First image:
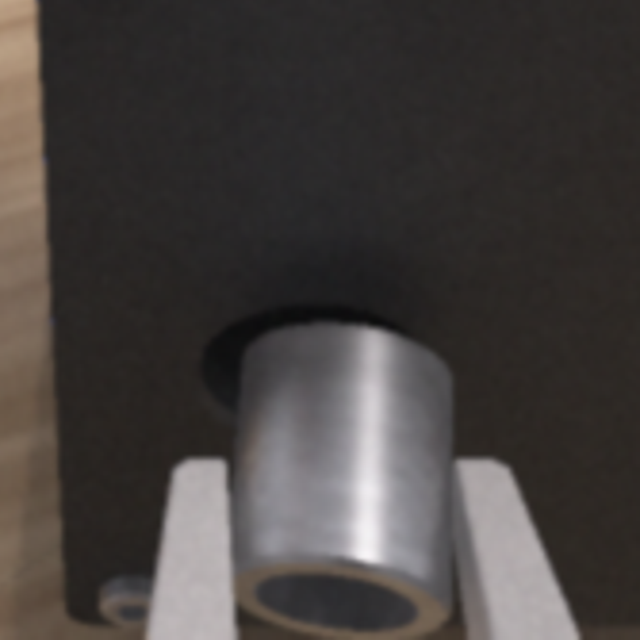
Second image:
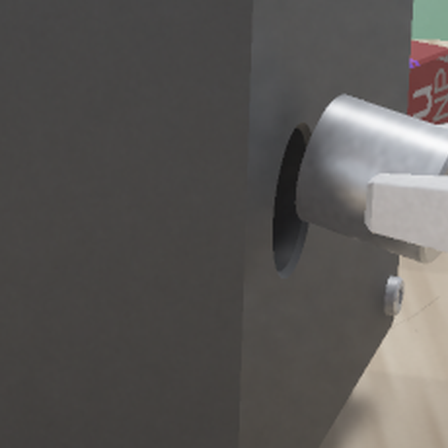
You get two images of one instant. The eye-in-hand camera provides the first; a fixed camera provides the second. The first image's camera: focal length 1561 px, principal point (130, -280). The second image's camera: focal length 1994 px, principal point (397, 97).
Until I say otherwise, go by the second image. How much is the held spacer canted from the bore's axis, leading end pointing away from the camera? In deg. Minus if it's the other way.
5

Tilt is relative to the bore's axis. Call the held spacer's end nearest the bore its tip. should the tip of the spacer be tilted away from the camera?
no
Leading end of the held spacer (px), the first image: (346, 372)
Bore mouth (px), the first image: (308, 375)
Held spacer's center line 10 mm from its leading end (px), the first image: (339, 531)
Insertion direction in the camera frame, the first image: [0.00, -0.57, 0.82]
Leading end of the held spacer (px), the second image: (325, 157)
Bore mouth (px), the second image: (294, 200)
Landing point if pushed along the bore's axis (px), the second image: (301, 155)
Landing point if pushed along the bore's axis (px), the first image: (342, 338)

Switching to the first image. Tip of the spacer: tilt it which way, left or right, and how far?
10° to the left

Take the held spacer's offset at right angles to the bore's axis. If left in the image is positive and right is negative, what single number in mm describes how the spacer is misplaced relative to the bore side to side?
-2.6 mm
